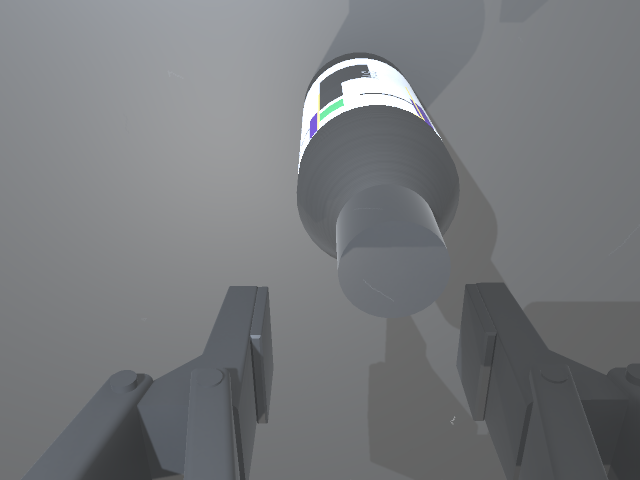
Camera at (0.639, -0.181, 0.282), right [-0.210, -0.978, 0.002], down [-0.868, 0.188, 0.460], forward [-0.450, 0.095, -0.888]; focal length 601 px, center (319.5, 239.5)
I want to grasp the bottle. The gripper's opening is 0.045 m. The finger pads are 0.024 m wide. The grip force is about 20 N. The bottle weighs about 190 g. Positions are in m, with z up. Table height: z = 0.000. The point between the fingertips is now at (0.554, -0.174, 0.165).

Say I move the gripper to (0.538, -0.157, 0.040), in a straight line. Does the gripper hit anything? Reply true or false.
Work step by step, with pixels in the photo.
Path of the gripper's tip: (365, 327) to (315, 196)
Height above the table: 0.165 m to 0.040 m
After 0.012 m, a finger hits the bottle at (450, 266).
Answer: true

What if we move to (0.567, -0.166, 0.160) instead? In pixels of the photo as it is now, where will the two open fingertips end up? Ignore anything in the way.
(228, 277) and (418, 274)

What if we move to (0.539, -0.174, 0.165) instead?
(286, 377) and (466, 374)

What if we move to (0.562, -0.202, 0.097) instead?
(363, 171) and (500, 169)
